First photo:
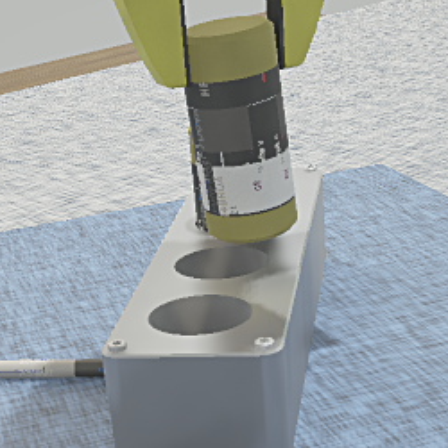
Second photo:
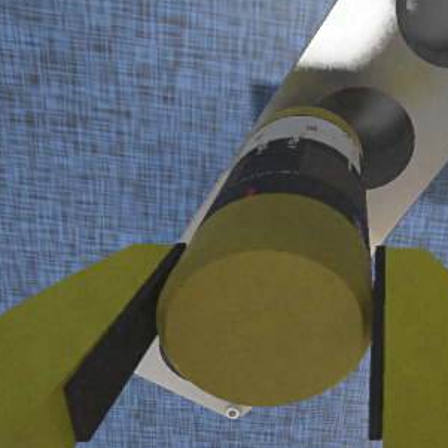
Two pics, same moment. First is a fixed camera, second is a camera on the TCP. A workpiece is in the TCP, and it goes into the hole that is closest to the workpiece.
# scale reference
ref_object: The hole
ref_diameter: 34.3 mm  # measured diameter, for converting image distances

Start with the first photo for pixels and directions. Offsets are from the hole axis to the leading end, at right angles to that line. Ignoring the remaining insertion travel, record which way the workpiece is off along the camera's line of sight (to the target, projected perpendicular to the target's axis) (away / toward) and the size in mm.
Away, 9.0 mm

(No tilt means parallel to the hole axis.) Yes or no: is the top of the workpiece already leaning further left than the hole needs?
yes

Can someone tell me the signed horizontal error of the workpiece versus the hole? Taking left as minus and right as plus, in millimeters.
+12.6 mm

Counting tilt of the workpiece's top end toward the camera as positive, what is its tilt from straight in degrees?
2°

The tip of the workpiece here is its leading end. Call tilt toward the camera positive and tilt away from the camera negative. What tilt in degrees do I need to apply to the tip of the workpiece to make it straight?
+2°

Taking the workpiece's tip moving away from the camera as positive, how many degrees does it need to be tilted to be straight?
-2°
